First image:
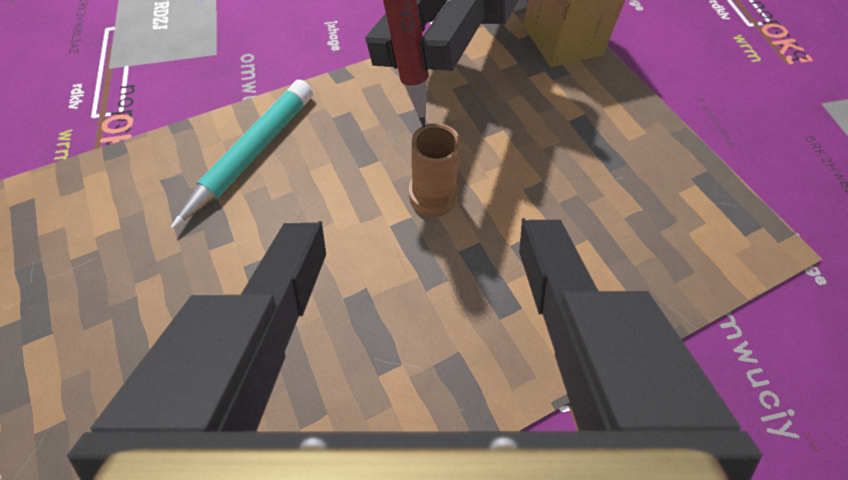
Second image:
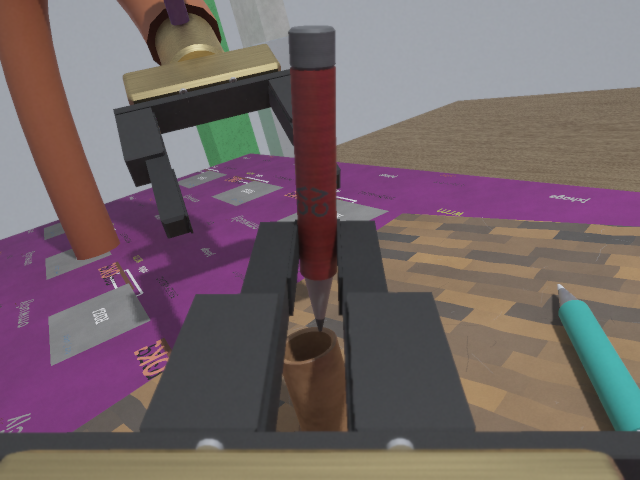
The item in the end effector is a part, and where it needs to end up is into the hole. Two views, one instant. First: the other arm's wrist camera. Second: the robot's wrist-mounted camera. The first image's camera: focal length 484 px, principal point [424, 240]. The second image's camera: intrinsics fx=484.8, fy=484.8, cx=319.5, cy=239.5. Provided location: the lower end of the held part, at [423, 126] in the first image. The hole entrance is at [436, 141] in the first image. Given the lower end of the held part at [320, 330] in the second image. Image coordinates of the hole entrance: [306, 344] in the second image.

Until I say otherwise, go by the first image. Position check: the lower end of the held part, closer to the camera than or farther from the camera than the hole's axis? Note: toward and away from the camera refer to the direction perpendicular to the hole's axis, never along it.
Farther
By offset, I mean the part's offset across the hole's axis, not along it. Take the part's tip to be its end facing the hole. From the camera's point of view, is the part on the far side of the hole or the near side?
The far side
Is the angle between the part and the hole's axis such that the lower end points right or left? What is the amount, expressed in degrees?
Right, 10.2°
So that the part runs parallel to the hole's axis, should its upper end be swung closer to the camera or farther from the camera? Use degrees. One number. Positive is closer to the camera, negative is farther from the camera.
11.1
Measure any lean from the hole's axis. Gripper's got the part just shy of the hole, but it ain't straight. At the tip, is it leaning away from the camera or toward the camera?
Toward
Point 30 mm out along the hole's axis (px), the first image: [438, 100]
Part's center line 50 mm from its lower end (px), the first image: [406, 37]
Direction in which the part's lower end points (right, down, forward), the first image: [0.16, 0.64, 0.75]
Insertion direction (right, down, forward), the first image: [-0.01, 0.49, 0.87]
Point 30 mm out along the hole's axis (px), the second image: [287, 282]
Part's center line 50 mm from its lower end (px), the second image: [317, 223]
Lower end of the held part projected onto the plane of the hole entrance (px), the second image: [324, 343]
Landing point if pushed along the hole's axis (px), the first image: [423, 134]
